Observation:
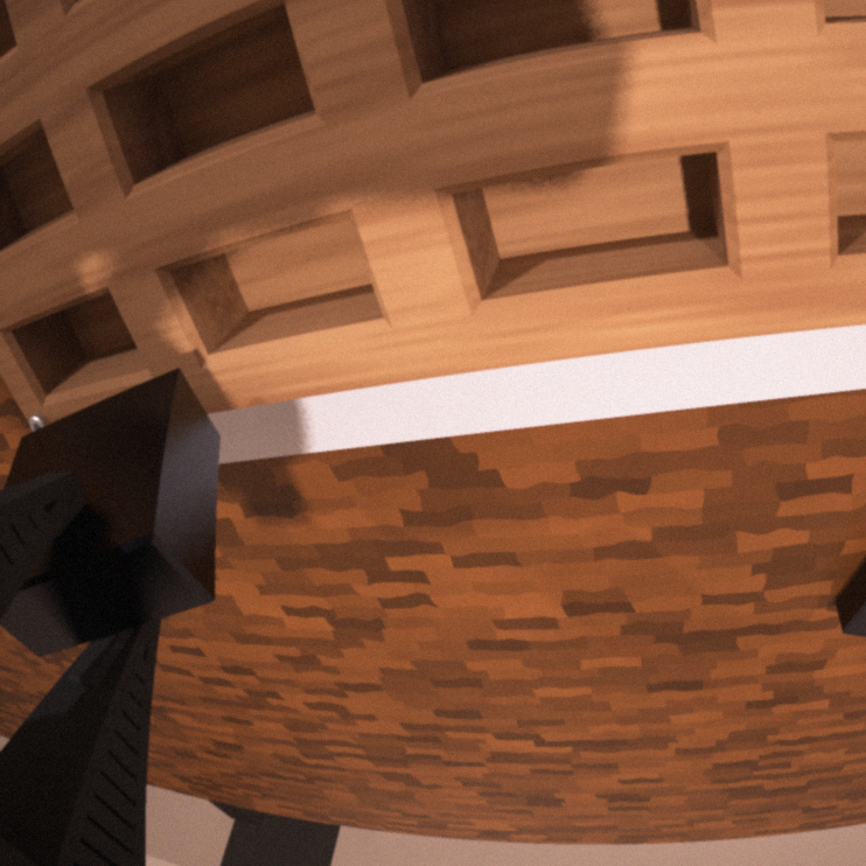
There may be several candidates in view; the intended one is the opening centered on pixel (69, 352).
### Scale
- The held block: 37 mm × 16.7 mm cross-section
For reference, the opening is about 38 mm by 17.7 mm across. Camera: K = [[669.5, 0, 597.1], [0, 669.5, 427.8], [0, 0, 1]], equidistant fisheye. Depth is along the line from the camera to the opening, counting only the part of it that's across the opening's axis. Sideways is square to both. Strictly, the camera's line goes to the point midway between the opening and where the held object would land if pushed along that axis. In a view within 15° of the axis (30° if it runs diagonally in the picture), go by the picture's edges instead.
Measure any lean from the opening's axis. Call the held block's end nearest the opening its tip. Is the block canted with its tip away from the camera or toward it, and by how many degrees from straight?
Tip away from the camera, 18°

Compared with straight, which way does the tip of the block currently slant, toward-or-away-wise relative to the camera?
Away from the camera

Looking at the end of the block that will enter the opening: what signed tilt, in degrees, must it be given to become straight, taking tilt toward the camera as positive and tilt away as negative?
18°

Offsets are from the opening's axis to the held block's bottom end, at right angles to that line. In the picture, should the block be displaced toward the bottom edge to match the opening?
No

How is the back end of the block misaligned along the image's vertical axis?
Tilted down

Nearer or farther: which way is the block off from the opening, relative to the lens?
Nearer

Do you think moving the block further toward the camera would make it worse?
Yes

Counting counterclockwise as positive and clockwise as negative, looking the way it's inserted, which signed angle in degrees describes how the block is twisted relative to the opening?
-3°
